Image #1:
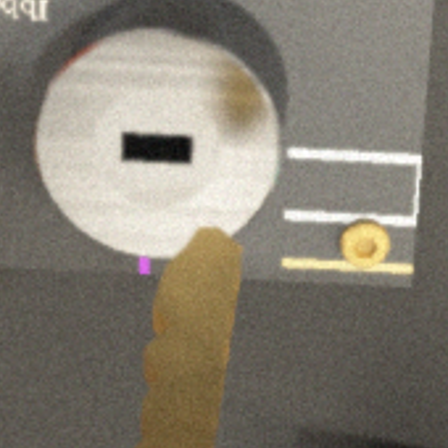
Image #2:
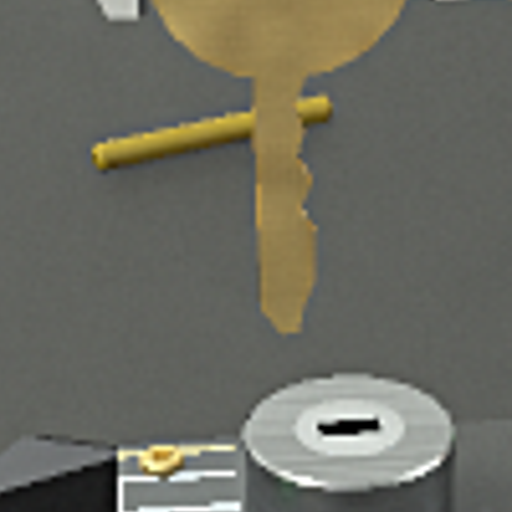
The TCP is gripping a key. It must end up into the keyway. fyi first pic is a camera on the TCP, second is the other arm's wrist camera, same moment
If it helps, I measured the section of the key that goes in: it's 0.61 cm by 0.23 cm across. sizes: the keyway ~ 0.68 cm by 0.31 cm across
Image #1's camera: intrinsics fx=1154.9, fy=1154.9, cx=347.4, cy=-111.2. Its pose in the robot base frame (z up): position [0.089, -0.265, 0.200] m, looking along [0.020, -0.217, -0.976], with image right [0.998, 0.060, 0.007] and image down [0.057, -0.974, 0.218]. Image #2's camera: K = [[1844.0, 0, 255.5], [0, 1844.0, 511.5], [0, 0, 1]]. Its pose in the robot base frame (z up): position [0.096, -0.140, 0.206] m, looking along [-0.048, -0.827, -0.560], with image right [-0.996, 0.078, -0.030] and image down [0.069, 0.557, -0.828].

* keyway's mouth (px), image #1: (157, 148)
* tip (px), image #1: (208, 238)
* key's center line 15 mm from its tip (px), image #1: (186, 344)
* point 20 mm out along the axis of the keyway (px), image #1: (117, 260)
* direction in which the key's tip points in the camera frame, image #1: [-0.01, -0.22, 0.98]
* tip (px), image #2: (289, 328)
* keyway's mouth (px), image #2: (349, 427)
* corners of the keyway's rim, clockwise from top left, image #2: (317, 422), (378, 418), (381, 432), (320, 436)
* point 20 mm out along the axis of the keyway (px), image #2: (349, 265)
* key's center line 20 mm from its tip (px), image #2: (285, 156)
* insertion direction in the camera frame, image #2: [0.03, 0.83, 0.56]
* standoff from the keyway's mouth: 11.5 mm
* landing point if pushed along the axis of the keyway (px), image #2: (291, 419)
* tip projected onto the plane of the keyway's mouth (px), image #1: (222, 176)
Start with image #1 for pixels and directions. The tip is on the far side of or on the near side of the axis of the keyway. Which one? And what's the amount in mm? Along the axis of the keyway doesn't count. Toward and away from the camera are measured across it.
far side, 1.1 mm
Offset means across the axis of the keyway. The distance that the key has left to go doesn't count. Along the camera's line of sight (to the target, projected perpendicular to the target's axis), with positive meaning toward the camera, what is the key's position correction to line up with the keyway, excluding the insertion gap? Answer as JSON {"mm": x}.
{"mm": 1.1}
